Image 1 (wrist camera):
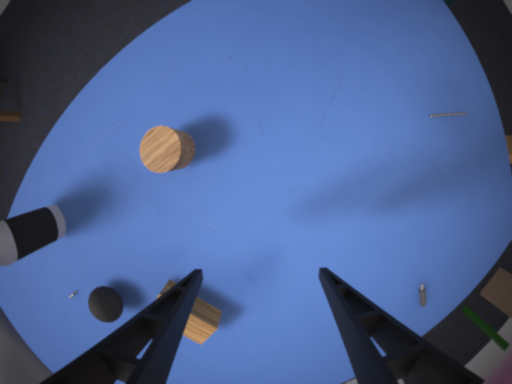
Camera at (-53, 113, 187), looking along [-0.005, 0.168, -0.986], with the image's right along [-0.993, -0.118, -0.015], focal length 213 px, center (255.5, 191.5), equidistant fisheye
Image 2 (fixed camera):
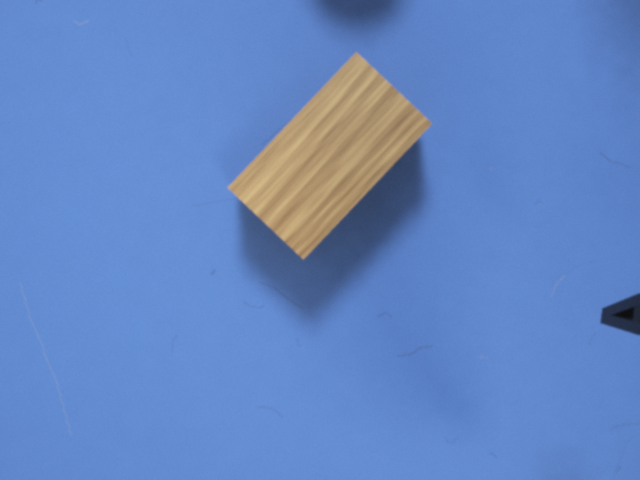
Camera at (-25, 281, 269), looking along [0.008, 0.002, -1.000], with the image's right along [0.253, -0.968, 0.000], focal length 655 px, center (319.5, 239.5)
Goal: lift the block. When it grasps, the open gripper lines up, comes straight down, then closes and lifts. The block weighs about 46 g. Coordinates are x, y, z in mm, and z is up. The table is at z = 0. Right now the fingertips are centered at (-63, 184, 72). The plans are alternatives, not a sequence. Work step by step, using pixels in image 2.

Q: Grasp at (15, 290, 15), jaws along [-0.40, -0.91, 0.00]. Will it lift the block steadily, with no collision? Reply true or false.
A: Open fingertips: (248, 80) and (397, 198)
Their height above the table: 15 mm
Way in: clear.
The fingers overlap it by 14 mm from their tips.
Width at the pads: 38 mm
Once gripped, the pads press on it head-on.
Weight: about 46 g
Center of mass: (329, 160), 5 mm horizontally from the middle of where it's gripped
The pads can hold that.
Answer: true

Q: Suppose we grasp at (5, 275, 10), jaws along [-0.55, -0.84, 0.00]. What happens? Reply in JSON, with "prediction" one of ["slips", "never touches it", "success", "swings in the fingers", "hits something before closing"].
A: Open fingertips: (290, 107) and (415, 245)
Their height above the table: 10 mm
Way in: clear.
The fingers overlap it by 20 mm from their tips.
Width at the pads: 37 mm
Once gripped, the pads press on it head-on.
Weight: about 46 g
Center of mass: (329, 160), 3 mm horizontally from the middle of where it's gripped
The pads can hold that.
Answer: {"prediction": "success"}

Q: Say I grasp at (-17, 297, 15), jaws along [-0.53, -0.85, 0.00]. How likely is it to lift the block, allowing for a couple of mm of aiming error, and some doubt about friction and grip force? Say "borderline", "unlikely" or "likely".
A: Open fingertips: (219, 143) and (349, 282)
Their height above the table: 15 mm
Way in: clear.
The fingers overlap it by 14 mm from their tips.
Width at the pads: 38 mm
Once gripped, the pads press on it about 5° from head-on.
Weight: about 46 g
Center of mass: (329, 160), 27 mm horizontally from the middle of where it's gripped
The pads can hold that.
Answer: likely

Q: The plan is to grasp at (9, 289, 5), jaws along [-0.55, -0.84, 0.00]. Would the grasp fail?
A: Open fingertips: (261, 89) and (383, 225)
Their height above the table: 5 mm
Way in: clear.
The fingers overlap it by 25 mm from their tips.
Width at the pads: 38 mm
Once gripped, the pads press on it head-on.
Weight: about 46 g
Center of mass: (329, 160), 0 mm horizontally from the middle of where it's gripped
The pads can hold that.
Answer: No

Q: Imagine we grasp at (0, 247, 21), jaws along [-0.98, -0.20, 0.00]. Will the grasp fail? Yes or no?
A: Open fingertips: (417, 300) and (427, 106)
Their height above the table: 21 mm
Way in: clear.
The fingers overlap it by 9 mm from their tips.
They only catch its edge, so the first finger pushes it aside.
Answer: Yes

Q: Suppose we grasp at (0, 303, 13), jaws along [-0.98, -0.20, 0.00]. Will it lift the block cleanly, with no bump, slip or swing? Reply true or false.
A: Open fingertips: (276, 262) and (286, 74)
Their height above the table: 13 mm
Way in: clear.
The fingers overlap it by 17 mm from their tips.
They meet a corner or a slope.
That's too steep for friction to hold.
Answer: false
